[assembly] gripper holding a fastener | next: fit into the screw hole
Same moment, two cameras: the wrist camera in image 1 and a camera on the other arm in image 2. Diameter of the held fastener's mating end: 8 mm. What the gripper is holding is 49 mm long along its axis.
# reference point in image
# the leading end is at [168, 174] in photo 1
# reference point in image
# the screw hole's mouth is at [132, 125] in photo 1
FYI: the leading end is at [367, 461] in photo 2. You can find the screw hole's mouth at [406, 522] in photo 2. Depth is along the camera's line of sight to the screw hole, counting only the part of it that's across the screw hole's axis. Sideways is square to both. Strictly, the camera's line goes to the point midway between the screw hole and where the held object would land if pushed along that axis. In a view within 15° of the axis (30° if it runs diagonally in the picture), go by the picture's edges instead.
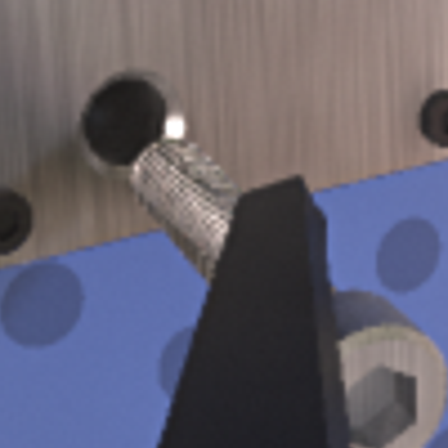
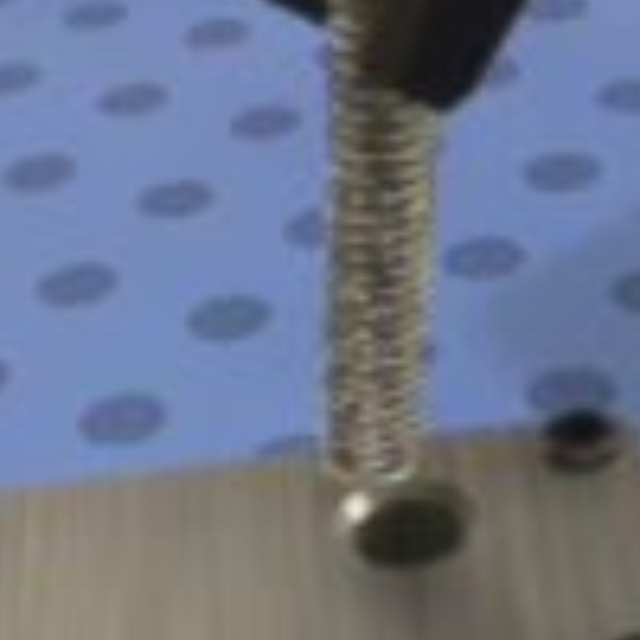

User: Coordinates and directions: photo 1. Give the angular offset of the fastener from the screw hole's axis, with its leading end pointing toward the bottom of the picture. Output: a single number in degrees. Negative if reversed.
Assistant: -8

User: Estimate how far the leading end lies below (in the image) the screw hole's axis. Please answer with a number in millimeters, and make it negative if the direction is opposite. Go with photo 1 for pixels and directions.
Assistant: 2.4

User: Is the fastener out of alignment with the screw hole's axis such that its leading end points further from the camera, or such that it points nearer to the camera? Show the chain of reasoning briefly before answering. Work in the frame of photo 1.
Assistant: Leading end at [168, 174]
30 mm back along its center line: [279, 298]
If it were straight, that would be at [326, 269]
The difference has a component of 23.2 px nearer to the camera
At about 9.53 px/mm, that's 23.2 / 9.53 = 2.4 mm
Its rear end leans asin(2.4 / 30) = 5° that way, so its leading end points further from the camera
Answer: Further

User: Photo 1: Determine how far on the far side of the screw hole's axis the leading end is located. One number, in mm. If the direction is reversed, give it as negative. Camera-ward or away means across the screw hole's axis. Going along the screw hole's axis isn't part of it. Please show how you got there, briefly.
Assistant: Photo 1: leading end at [168, 174], screw hole at [132, 125]
Photo 2: leading end at [367, 461], screw hole at [406, 522]
Let g be the gap along the axis, d the offset away from photo 1's camera, and s the offset downward in photo 1
s ≈ 2.4 mm
In photo 1 it looks 5.6 mm out along the axis: 0.49 g + 0.87 d - 0.01 s = 5.6
In photo 2 it looks 5.1 mm out along the axis: 0.8 g + 0.36 d + 0.47 s = 5.1
Solving: g = 2.8 mm, d = 4.9 mm
Answer: 4.9
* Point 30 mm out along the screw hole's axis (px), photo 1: [283, 211]
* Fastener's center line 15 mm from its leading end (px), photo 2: [375, 282]
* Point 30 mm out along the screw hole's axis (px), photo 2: [364, 156]
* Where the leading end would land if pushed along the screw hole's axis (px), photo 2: [371, 489]
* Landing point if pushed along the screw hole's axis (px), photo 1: [156, 166]

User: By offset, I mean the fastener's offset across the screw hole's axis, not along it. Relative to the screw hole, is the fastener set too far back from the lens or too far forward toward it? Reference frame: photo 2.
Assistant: Too far back from the lens, 4.9 mm.

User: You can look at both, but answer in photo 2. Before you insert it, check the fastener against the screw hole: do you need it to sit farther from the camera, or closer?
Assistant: Closer

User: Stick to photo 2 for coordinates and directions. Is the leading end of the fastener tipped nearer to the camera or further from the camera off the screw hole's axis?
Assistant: Nearer
